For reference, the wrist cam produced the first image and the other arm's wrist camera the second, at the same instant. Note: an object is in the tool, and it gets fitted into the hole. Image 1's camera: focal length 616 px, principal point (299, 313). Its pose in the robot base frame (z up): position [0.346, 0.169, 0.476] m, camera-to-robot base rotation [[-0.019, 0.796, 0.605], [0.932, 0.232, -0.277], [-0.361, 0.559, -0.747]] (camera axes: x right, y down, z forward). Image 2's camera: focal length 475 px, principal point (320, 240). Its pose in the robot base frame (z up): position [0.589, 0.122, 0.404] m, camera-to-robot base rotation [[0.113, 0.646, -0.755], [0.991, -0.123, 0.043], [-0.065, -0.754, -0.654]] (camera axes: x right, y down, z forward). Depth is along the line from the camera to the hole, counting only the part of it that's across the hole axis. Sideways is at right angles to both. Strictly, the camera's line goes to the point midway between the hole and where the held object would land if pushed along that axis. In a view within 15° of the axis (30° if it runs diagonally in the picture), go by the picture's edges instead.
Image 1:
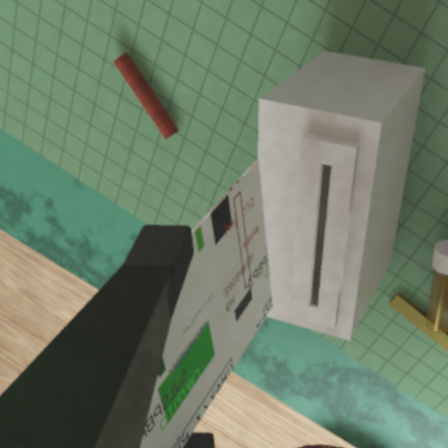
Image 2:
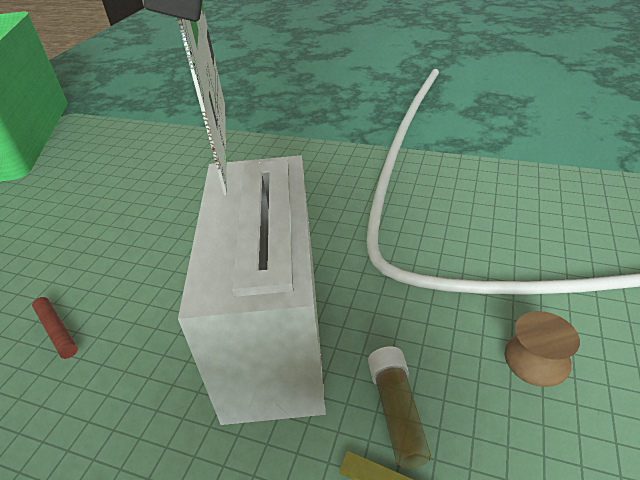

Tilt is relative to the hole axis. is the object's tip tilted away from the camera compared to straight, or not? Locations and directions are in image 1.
no

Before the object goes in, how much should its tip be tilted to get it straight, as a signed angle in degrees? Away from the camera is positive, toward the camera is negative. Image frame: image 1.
+4°

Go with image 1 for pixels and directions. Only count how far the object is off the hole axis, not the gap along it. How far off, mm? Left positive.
14 mm

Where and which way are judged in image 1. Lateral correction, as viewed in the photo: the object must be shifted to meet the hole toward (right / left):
Right

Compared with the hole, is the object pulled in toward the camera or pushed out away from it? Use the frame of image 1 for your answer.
Pulled in

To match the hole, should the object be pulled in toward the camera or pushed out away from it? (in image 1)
Pushed out

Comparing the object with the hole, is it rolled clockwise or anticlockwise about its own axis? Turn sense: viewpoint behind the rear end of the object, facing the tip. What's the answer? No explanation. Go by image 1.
anticlockwise

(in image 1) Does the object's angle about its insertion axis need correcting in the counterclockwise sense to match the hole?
No.
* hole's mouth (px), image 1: (319, 241)
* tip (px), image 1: (265, 239)
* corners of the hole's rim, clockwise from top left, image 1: (322, 164), (330, 166), (317, 307), (309, 304)
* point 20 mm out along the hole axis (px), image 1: (298, 270)
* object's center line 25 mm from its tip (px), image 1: (229, 288)
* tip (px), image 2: (224, 144)
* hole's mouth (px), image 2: (264, 214)
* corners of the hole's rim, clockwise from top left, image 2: (262, 171), (269, 171), (267, 268), (258, 269)
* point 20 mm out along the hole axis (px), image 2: (255, 166)
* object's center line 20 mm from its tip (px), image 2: (211, 90)
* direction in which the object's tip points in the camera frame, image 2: [0.06, 0.69, 0.72]
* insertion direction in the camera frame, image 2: [0.06, 0.75, 0.65]
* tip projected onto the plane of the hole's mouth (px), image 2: (236, 199)
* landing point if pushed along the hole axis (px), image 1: (292, 207)
